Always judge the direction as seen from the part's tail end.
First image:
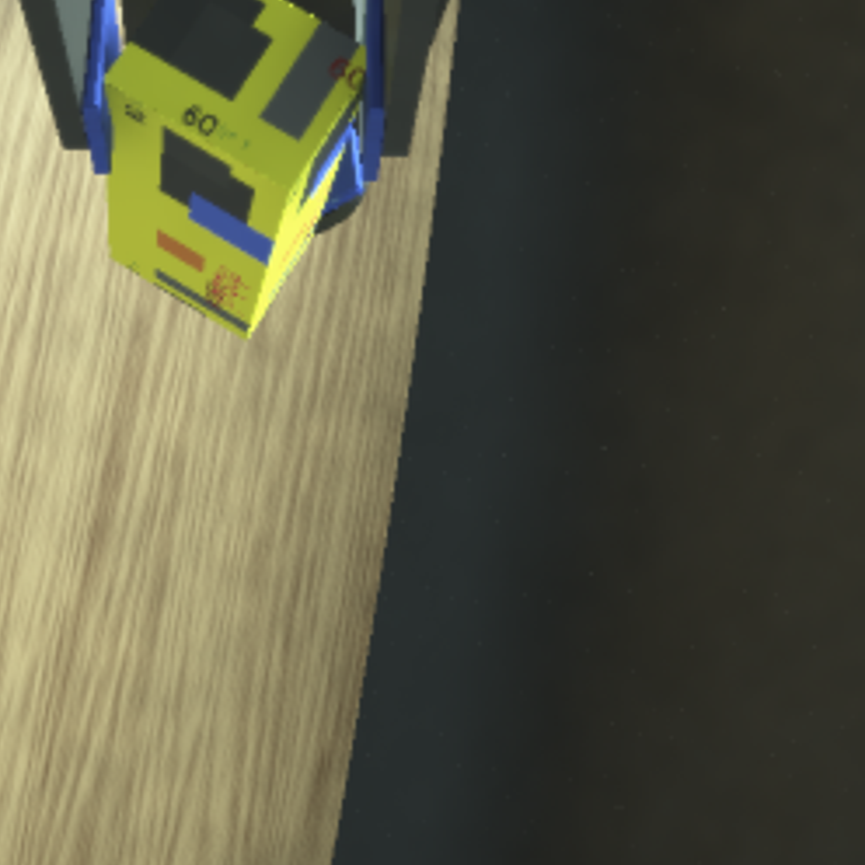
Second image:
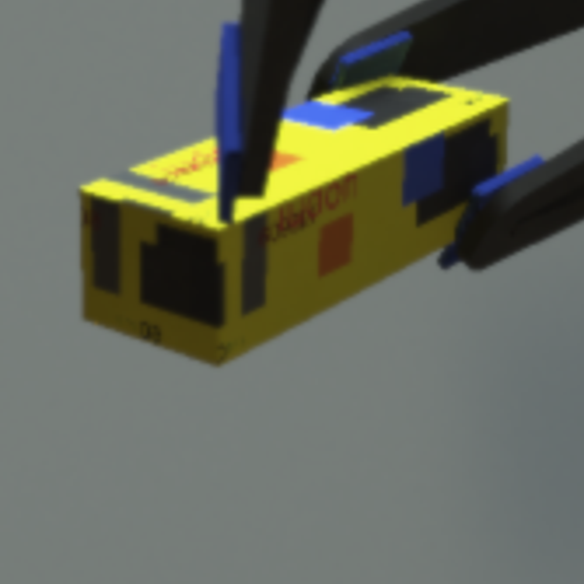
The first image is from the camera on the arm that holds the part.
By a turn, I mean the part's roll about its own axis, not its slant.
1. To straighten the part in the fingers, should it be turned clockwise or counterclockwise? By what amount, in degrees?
Counterclockwise, 29°

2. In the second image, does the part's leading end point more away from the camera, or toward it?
Toward
